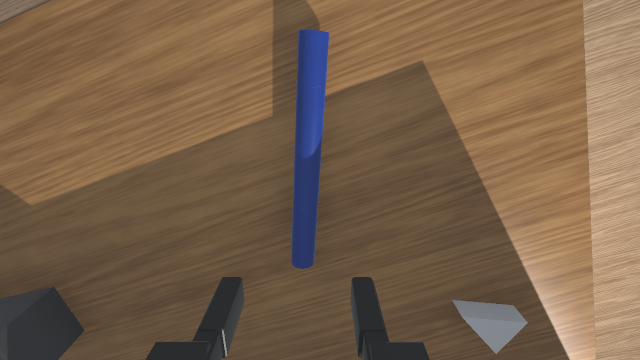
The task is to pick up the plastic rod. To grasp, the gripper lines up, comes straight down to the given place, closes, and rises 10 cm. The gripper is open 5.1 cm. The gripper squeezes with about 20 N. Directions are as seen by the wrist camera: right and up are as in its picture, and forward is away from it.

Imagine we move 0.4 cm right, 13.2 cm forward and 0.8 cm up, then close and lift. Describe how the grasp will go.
It's held firmly, and lifts cleanly.

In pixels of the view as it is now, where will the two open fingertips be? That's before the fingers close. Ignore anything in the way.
(284, 227) and (339, 227)

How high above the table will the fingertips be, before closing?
1.2 cm

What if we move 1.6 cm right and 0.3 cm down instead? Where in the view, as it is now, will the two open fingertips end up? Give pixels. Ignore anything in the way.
(277, 296) and (384, 296)

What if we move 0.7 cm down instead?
(243, 303) and (350, 304)

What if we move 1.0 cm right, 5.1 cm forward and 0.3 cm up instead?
(278, 256) and (357, 256)

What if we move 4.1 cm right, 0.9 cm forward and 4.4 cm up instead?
(329, 196) and (430, 196)
